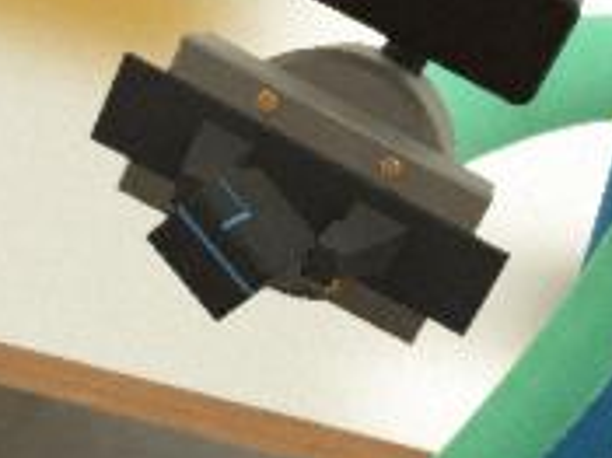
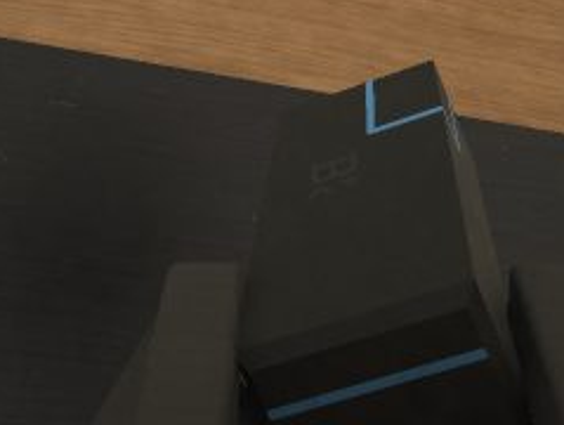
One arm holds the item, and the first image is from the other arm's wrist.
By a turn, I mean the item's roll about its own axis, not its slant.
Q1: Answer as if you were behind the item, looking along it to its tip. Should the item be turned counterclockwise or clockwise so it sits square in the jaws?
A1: Clockwise

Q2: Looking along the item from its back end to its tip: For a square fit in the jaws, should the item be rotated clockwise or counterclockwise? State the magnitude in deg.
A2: Clockwise, 22°

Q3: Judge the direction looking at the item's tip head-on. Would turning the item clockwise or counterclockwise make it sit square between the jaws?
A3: Counterclockwise

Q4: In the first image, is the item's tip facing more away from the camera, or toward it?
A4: Toward
